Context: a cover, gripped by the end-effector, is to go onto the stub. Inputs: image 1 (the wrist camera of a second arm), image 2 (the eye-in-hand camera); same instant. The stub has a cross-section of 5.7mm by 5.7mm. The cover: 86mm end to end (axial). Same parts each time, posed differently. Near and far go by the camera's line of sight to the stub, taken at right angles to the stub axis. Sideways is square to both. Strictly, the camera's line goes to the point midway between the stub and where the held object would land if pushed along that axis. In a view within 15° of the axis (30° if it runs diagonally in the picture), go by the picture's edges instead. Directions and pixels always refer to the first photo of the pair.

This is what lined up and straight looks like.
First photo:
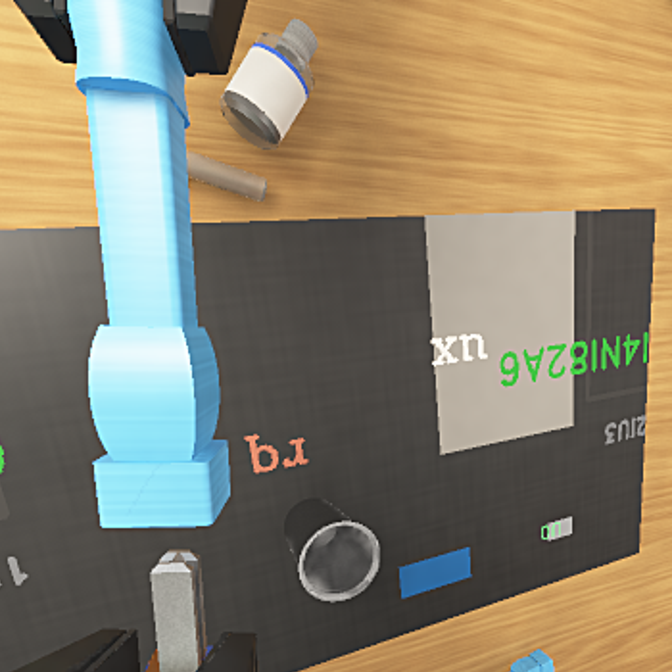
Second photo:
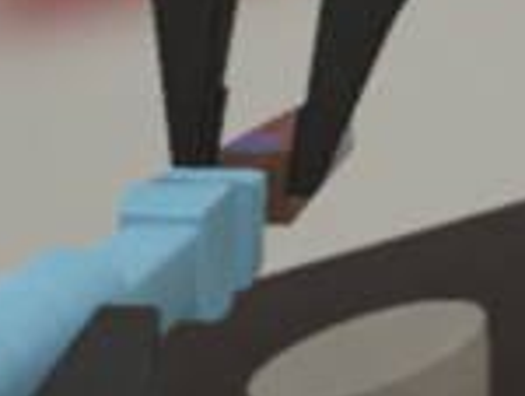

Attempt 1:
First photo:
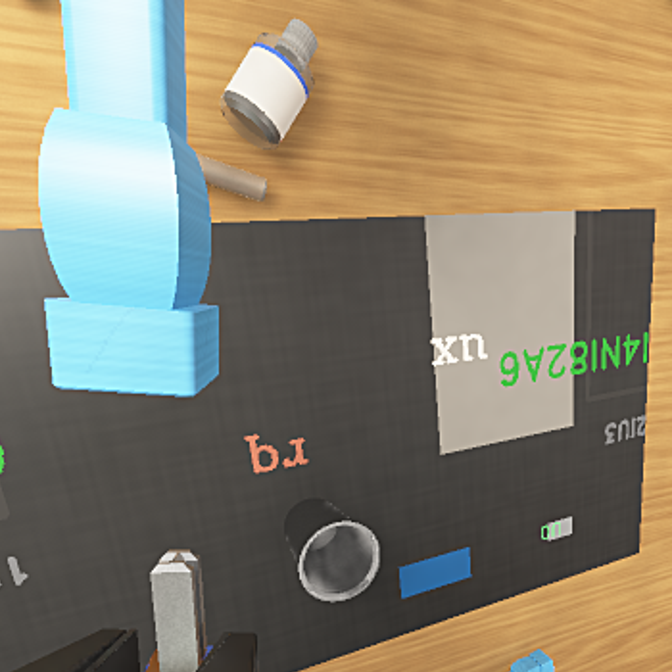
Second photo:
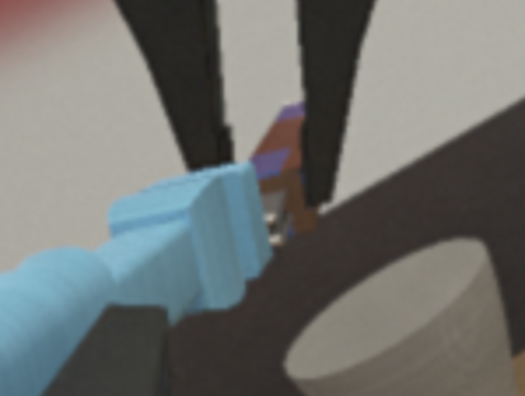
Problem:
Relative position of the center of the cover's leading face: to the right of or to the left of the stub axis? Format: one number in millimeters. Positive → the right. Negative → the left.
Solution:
-1.8
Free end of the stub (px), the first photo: (175, 556)
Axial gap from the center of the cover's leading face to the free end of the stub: 27.4 mm

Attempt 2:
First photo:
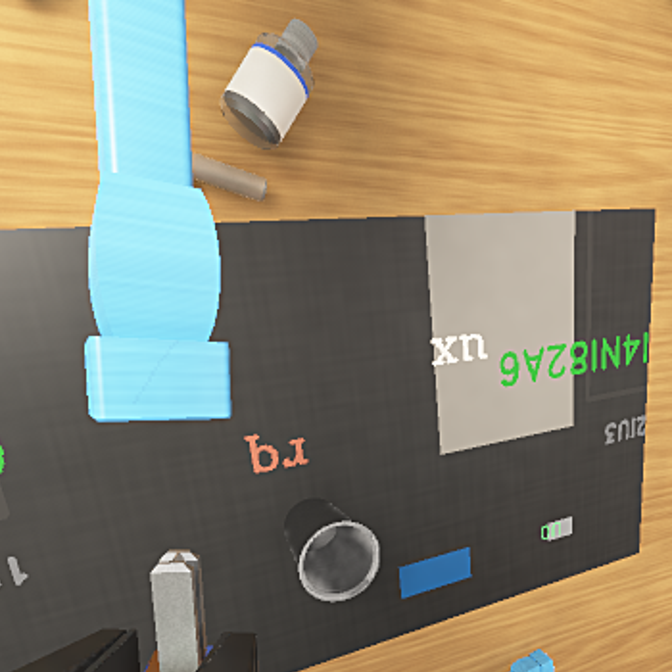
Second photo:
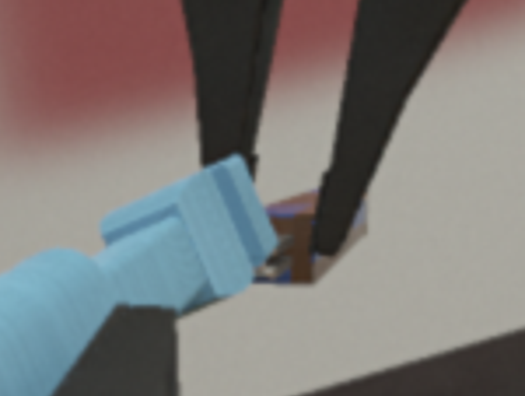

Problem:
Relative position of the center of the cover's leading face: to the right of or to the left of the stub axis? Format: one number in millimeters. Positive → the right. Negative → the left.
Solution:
-0.6
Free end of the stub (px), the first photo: (175, 556)
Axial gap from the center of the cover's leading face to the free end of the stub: 22.6 mm
